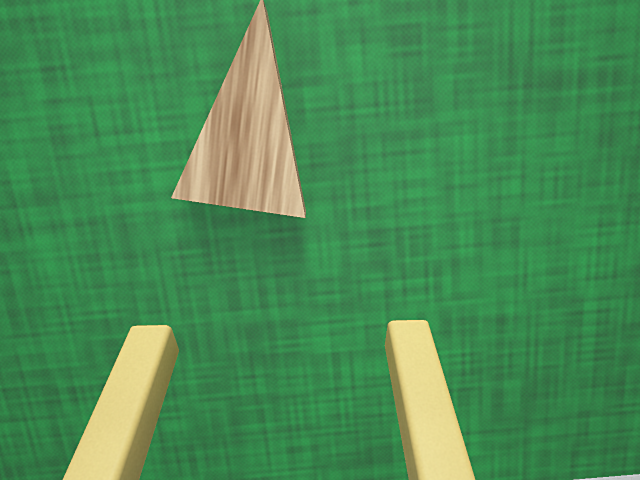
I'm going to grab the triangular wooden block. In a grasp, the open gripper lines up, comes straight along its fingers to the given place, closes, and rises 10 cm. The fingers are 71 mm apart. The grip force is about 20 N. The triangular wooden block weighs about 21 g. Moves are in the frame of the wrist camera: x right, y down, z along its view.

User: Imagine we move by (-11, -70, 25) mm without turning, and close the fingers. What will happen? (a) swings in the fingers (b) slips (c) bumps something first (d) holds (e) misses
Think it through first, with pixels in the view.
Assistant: Open fingertips: (171, 148) and (348, 145)
Their height above the table: 11 mm
Way in: clear.
The fingers overlap it by 11 mm from their tips.
Width at the pads: 43 mm
Once gripped, the pads press on it about 20° from head-on.
Weight: about 21 g
Center of mass: (249, 142)
The pads can hold that.
Answer: d

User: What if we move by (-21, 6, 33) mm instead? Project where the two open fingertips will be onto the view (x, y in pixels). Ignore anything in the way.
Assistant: (153, 332) and (322, 328)

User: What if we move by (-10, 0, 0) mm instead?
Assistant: (145, 337) and (355, 333)

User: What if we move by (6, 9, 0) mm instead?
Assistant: (193, 365) and (403, 361)
